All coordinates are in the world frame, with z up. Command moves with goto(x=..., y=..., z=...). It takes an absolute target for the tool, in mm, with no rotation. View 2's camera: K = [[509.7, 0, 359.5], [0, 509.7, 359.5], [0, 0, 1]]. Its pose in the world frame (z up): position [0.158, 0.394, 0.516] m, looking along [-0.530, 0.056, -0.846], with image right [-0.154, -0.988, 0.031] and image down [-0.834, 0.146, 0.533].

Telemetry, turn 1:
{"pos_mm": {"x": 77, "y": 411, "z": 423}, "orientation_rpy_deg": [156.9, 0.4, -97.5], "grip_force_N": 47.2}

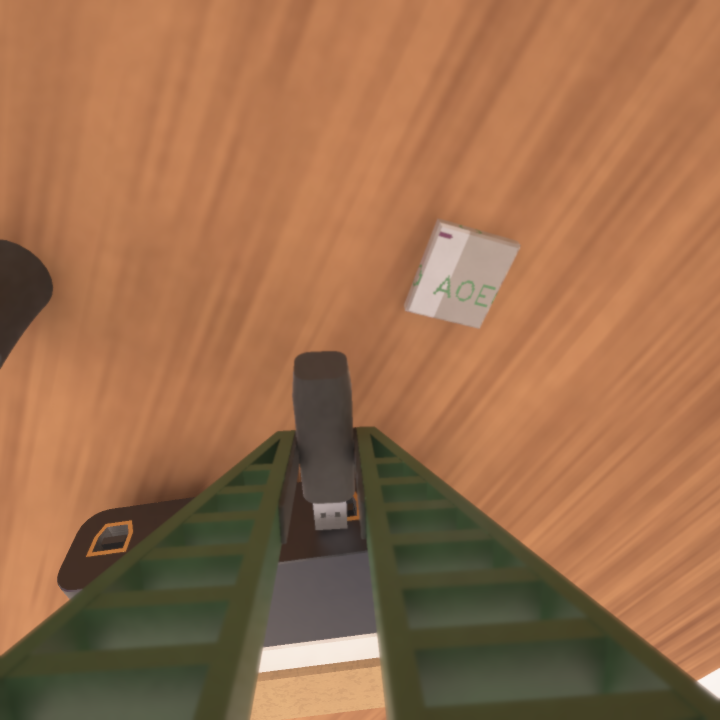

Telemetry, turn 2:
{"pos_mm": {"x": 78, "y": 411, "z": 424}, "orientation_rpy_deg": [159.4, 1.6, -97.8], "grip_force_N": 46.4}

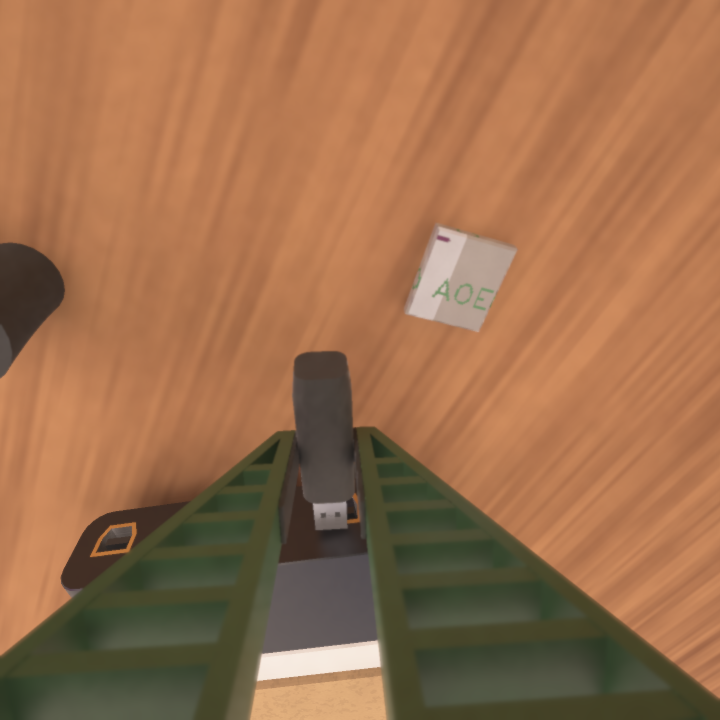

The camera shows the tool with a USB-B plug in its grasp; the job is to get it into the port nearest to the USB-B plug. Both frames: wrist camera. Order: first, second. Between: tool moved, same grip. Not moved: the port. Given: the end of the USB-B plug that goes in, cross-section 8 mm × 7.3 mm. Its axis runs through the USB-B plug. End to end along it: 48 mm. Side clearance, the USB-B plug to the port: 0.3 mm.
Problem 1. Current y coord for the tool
411
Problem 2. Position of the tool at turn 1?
{"x": 77, "y": 411, "z": 423}
